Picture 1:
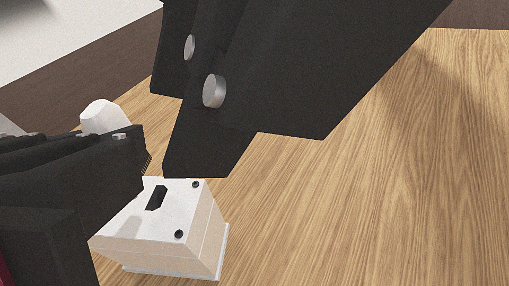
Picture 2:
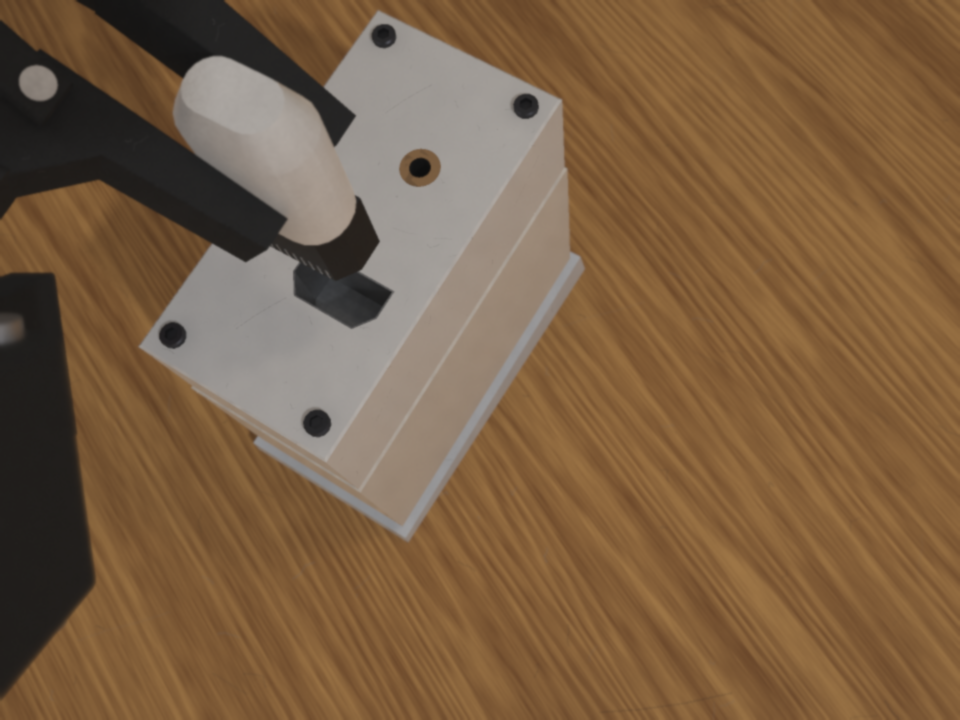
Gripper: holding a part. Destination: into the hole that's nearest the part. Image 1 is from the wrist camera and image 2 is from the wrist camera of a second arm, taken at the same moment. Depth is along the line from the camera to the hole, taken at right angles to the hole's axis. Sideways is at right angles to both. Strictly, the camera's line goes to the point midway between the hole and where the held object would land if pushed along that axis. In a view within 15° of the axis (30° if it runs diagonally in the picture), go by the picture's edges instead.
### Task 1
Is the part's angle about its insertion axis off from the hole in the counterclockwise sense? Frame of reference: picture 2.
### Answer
Yes.
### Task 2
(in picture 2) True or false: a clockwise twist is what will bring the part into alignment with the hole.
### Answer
True
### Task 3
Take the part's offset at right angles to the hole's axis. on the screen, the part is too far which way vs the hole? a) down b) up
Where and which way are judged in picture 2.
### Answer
a
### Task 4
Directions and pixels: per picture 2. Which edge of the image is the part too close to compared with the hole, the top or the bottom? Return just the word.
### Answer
bottom
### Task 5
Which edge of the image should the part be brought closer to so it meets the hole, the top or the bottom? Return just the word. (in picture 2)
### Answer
top
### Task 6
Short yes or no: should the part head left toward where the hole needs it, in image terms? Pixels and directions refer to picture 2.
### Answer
Yes
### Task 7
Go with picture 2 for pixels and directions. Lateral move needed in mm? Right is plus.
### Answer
-3.9 mm
